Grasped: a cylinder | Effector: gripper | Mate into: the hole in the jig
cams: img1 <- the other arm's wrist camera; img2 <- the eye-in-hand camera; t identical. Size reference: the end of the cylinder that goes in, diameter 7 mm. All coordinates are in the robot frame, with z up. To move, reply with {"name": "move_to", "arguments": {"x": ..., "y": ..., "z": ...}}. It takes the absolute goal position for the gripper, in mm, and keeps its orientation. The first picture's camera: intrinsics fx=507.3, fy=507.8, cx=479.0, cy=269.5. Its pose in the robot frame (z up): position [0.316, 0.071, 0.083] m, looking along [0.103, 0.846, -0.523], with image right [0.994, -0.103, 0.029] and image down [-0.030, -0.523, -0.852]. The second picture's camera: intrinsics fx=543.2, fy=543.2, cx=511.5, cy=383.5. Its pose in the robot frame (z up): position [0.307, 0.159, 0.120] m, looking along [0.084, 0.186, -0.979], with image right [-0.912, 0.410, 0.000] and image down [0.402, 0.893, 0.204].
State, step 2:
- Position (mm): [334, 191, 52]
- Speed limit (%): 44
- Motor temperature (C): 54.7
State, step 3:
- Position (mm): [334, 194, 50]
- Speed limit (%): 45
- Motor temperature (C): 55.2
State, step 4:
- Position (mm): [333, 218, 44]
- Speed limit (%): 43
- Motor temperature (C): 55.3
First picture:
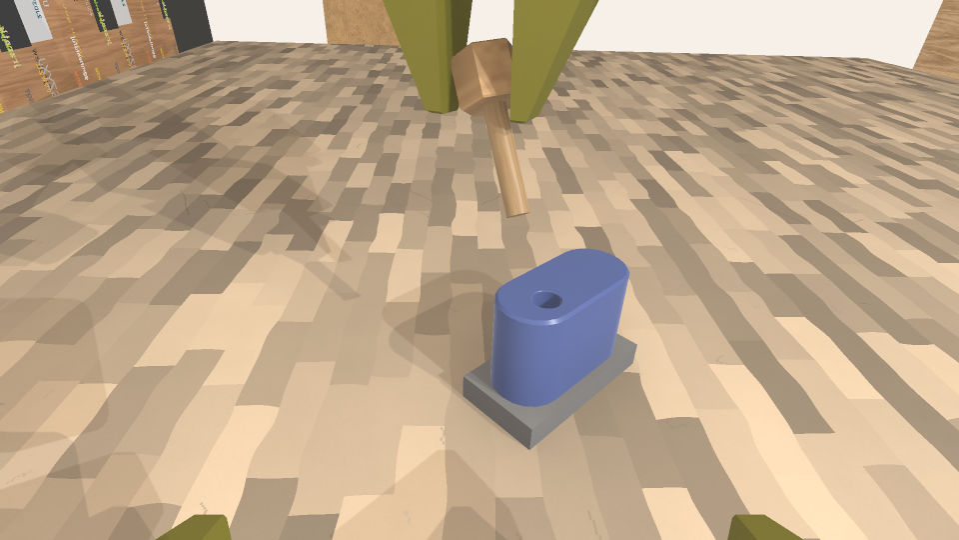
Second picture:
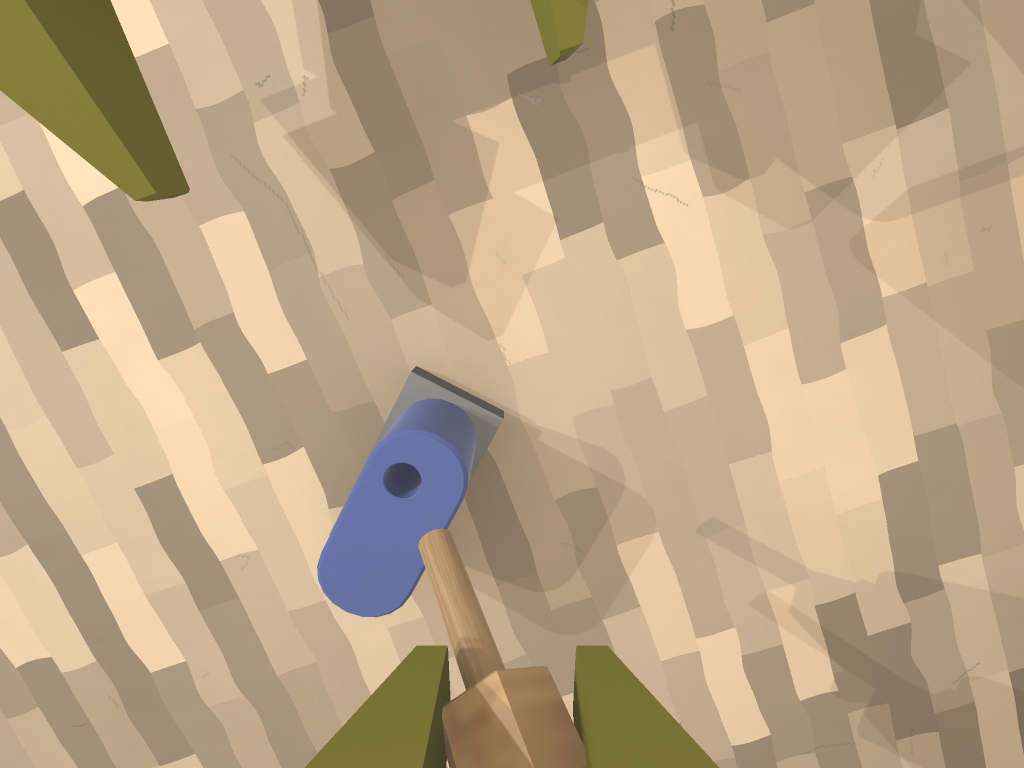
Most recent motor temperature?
55.3 C
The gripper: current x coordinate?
333
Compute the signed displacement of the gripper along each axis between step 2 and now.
[-1, 27, -8]
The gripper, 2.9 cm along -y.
{"name": "move_to", "arguments": {"x": 333, "y": 189, "z": 44}}
